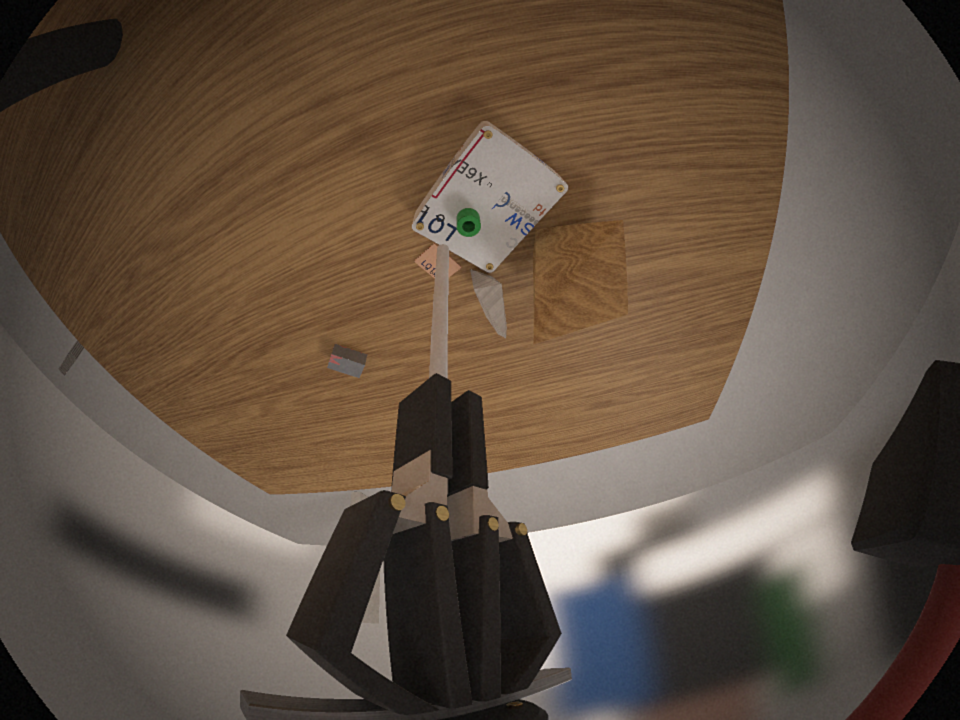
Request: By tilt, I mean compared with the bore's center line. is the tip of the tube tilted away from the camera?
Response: no
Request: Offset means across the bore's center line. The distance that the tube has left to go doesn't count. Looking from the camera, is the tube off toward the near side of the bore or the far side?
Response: Far side
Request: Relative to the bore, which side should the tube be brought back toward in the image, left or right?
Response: Right
